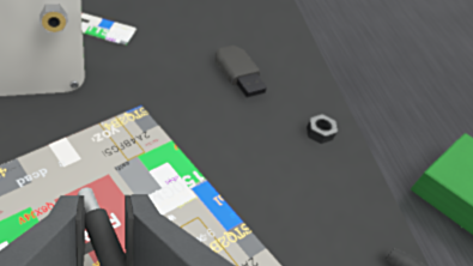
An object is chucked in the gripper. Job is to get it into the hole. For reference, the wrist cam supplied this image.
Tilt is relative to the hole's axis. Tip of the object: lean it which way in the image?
Right
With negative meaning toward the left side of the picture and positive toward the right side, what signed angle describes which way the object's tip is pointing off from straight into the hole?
-14°
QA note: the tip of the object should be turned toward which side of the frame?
Right
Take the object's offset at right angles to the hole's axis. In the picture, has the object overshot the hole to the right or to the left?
It has overshot to the right.
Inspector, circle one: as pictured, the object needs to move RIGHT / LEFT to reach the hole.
Left
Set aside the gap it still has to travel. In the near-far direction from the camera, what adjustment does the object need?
Move it nearer the camera.
